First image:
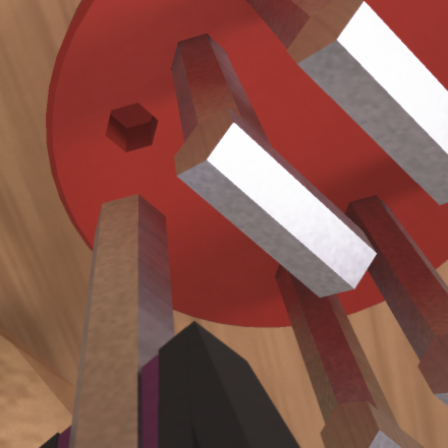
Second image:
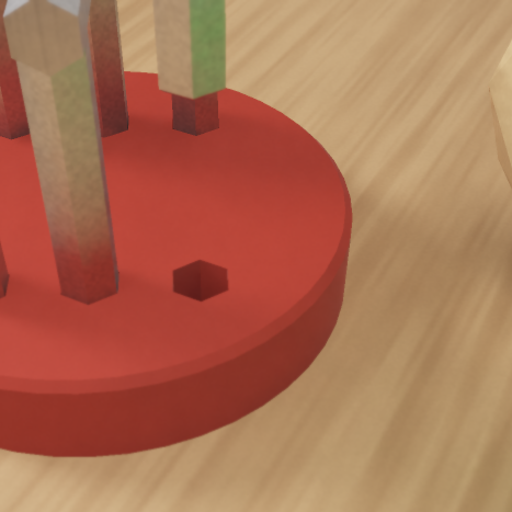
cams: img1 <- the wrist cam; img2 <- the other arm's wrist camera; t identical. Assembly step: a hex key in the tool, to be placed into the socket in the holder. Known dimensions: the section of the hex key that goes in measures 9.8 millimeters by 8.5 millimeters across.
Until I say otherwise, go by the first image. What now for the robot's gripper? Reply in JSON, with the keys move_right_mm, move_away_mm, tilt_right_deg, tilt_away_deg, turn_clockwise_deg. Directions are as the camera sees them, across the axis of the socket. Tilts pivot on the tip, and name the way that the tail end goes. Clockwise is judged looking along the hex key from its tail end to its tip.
{"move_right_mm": 0.0, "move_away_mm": 0.1, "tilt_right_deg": 0, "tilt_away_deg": 0, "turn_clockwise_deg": 0}
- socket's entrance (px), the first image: (131, 127)
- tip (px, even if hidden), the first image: (130, 223)
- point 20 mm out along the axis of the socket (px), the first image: (130, 177)
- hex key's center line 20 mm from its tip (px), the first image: (127, 323)
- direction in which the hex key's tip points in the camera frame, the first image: [0.01, -0.40, 0.92]
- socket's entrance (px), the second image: (200, 280)
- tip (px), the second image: (192, 82)
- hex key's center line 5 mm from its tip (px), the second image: (191, 45)
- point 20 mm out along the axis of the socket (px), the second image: (196, 171)
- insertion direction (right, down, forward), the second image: [-0.01, 0.67, 0.75]
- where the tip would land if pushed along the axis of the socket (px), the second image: (200, 280)
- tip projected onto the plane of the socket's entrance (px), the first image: (131, 127)

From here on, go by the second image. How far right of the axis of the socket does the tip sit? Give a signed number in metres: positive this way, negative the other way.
0.000
